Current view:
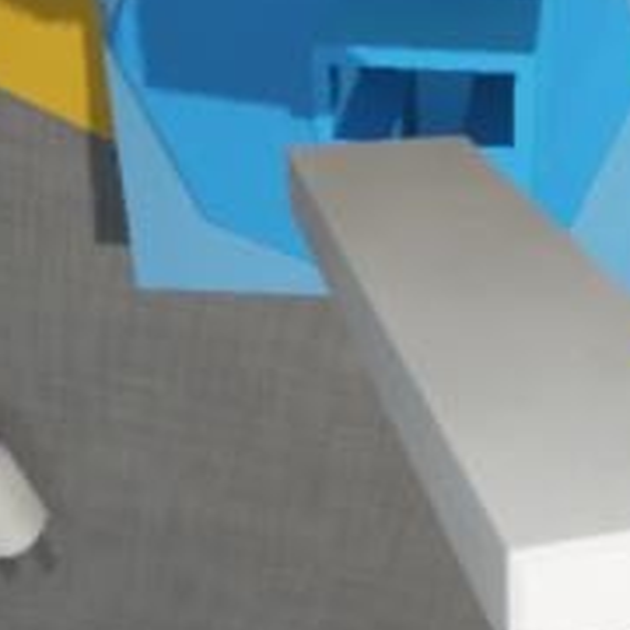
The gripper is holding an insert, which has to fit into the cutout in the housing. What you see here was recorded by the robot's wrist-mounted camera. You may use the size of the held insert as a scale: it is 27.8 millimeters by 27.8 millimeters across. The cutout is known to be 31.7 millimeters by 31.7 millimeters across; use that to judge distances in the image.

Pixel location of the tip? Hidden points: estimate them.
(379, 225)
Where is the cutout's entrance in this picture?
(424, 155)
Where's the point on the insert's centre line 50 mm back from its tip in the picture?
(458, 345)
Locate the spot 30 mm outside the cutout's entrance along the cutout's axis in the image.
(403, 229)
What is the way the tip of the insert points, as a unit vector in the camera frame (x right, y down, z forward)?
[-0.34, -0.37, 0.86]
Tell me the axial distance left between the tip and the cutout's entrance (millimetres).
28.3 mm
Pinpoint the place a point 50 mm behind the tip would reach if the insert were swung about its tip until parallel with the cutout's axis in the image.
(324, 397)
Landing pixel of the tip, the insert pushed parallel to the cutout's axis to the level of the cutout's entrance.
(401, 156)
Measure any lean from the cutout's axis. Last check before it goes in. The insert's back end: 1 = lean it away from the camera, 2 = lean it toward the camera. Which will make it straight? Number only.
1
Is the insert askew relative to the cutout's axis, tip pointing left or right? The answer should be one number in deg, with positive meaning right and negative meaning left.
-16
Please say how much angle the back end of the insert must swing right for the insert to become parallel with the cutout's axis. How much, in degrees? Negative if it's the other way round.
-16
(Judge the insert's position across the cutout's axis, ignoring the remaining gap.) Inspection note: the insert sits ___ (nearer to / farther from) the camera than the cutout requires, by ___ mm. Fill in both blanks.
Farther from, 1.5 mm
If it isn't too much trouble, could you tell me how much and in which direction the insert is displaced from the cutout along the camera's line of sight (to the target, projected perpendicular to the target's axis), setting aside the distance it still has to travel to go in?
1.5 mm away from the camera
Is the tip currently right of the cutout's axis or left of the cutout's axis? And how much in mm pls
left, 3.8 mm
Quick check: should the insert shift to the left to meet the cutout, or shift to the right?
It should shift to the right.
